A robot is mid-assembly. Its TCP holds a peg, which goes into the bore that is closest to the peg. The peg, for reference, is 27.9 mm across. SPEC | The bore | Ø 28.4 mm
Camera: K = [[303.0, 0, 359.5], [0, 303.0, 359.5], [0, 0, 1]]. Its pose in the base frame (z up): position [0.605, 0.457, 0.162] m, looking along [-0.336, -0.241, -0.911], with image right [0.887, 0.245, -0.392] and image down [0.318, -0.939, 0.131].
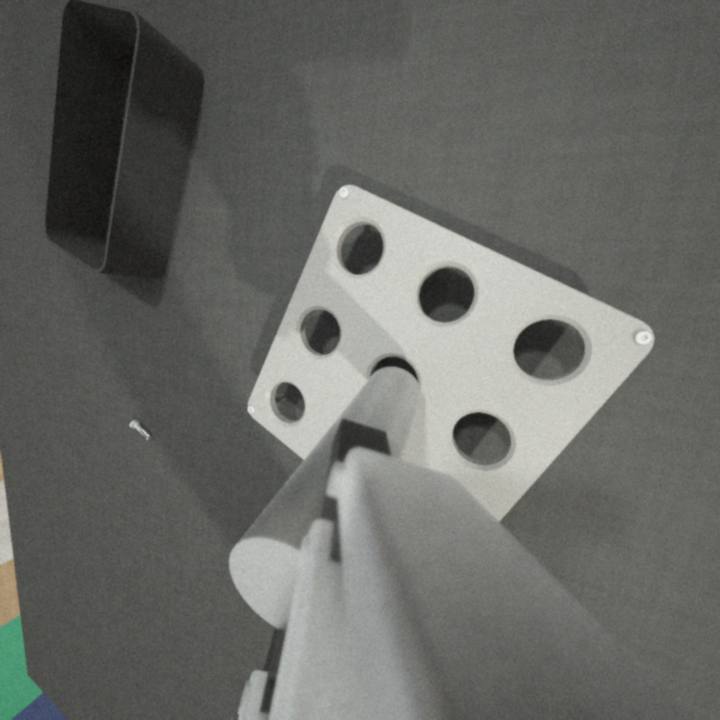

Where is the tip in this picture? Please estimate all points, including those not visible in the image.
(393, 393)
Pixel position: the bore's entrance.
(392, 382)
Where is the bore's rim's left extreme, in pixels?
(368, 379)
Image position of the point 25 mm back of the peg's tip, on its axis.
(380, 417)
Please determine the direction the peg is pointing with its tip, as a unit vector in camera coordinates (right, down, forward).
[0.32, -0.31, 0.89]
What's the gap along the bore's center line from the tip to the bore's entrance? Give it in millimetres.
16 mm
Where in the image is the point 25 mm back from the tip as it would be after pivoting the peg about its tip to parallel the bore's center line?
(376, 406)
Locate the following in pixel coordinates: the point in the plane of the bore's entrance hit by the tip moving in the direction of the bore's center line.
(402, 386)
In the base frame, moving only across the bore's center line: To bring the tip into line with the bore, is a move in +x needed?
No
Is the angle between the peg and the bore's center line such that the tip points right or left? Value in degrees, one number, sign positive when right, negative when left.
-4
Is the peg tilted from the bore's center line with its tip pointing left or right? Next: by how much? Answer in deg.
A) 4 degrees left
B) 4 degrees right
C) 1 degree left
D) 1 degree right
A
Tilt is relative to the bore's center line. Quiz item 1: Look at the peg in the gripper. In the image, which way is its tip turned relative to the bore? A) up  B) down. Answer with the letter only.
A
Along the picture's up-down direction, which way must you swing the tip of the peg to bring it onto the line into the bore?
Downward
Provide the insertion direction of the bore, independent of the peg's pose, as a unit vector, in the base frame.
[0.00, 0.00, -1.00]
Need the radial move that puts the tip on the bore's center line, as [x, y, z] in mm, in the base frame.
[-6.0, 0.3, 0.0]
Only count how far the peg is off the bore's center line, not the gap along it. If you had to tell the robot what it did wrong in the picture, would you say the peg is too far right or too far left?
I'd say it's too far right.
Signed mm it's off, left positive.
-6 mm
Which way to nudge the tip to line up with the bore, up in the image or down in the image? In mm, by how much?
Up, 2 mm
